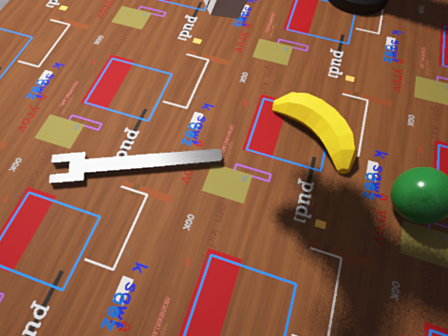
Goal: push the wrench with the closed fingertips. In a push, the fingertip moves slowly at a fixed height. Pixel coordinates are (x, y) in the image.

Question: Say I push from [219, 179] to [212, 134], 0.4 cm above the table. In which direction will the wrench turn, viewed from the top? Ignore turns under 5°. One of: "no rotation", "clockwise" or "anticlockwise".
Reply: anticlockwise
